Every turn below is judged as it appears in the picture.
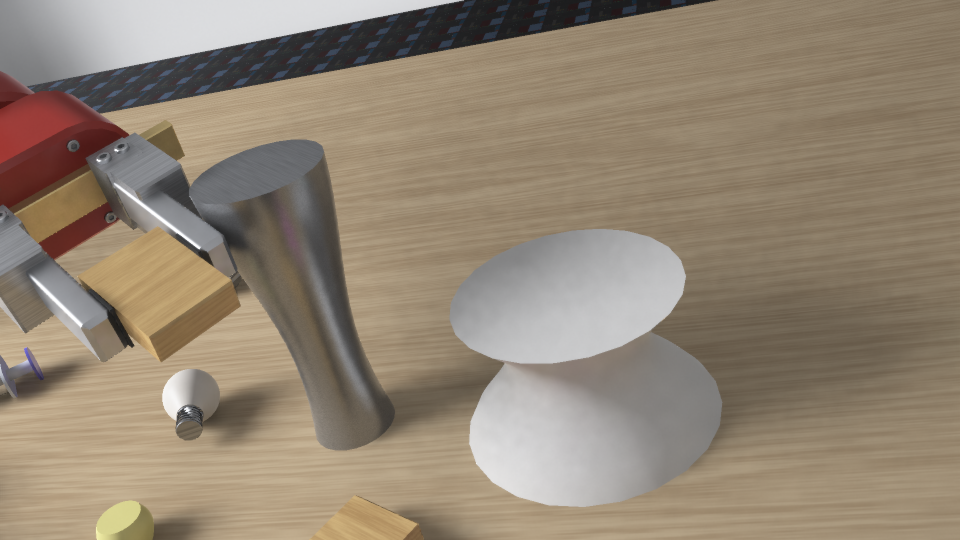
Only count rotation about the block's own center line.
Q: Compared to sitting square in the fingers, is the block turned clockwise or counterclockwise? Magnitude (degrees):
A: Clockwise, 2 degrees
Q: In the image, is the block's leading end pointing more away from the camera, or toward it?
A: Toward
